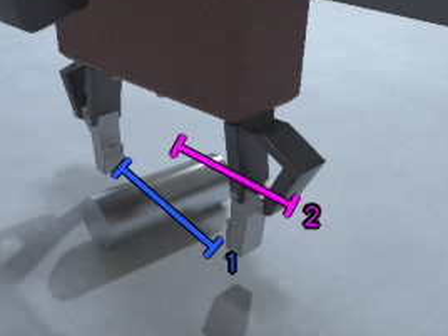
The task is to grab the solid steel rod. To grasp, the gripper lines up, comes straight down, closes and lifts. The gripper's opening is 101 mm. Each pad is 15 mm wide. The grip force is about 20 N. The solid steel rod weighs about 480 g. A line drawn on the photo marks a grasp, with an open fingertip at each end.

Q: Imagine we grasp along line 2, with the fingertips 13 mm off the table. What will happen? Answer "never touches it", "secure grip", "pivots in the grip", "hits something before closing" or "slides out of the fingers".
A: never touches it
